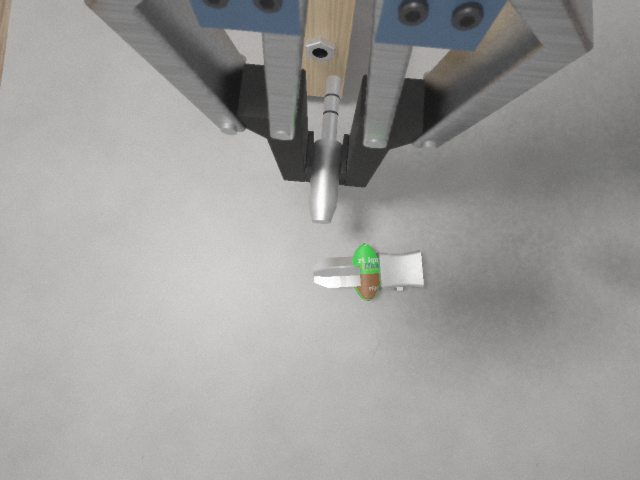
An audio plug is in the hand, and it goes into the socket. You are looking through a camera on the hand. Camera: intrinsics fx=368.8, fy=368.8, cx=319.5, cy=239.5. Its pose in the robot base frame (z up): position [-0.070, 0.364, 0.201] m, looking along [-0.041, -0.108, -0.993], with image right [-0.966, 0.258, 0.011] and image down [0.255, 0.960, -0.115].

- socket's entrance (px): [319, 53]
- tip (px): [334, 77]
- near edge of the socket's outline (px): [320, 48]
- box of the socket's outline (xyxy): [312, 48, 327, 57]
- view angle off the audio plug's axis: 57°
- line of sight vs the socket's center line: 57°
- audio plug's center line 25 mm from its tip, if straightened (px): [328, 134]
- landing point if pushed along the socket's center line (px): [336, 52]
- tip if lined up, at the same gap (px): [317, 78]

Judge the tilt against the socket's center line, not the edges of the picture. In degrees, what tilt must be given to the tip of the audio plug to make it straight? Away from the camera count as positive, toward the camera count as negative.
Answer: -2°

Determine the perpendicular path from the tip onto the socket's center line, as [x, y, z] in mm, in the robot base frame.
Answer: [6.6, -2.5, -1.7]

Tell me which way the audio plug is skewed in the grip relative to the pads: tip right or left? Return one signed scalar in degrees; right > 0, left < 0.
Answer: 0

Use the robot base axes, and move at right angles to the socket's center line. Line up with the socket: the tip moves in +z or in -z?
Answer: -z

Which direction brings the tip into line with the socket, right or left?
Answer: left

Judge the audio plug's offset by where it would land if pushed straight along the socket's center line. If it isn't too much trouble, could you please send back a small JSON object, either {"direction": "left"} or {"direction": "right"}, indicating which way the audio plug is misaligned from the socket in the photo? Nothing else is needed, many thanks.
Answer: {"direction": "right"}

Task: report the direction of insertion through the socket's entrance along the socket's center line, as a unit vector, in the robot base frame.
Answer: [-0.35, -0.94, 0.00]

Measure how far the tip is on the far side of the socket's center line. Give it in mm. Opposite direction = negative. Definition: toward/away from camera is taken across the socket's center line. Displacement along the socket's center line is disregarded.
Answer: -2

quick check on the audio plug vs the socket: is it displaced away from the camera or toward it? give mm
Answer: toward the camera, 2 mm
